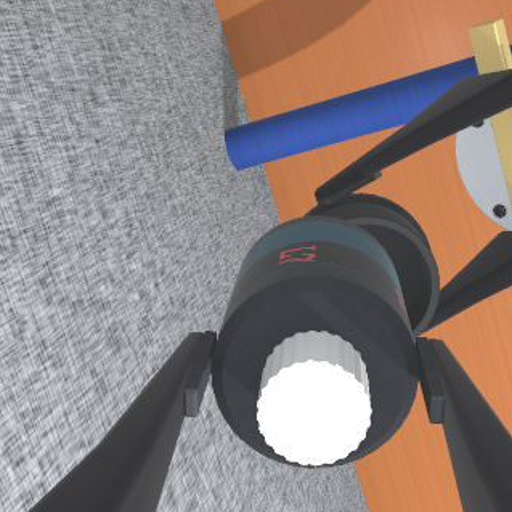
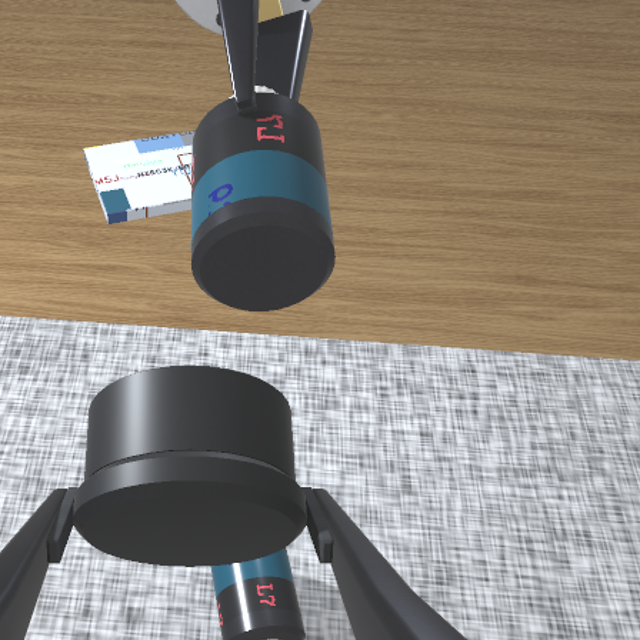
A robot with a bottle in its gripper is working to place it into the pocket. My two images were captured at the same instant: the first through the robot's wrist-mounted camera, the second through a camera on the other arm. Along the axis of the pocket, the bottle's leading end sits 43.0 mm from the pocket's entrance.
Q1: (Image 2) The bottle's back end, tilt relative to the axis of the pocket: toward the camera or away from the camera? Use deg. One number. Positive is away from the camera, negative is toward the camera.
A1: +4
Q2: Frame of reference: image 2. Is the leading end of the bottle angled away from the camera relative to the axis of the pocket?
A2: No
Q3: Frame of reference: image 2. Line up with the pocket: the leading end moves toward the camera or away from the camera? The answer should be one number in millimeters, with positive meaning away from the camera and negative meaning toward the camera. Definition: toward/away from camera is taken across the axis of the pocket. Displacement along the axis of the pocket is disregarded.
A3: -11.6
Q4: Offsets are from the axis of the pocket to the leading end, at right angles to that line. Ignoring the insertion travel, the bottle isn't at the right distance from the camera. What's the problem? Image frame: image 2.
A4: It's too far from the camera.
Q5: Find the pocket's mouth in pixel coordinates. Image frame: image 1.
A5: (365, 289)
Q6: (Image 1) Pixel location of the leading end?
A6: (317, 292)
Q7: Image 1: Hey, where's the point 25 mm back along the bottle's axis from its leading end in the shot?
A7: (316, 336)
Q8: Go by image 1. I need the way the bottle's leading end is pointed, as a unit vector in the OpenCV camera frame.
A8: [0.00, -0.26, 0.97]
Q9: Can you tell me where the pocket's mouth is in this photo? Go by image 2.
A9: (189, 416)
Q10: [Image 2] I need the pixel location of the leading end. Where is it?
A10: (263, 271)
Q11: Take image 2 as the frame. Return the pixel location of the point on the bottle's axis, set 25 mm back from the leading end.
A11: (258, 194)
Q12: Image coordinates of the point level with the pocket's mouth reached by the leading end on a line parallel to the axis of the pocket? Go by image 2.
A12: (272, 440)
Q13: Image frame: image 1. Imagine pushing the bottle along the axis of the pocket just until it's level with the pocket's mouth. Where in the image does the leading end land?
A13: (307, 240)
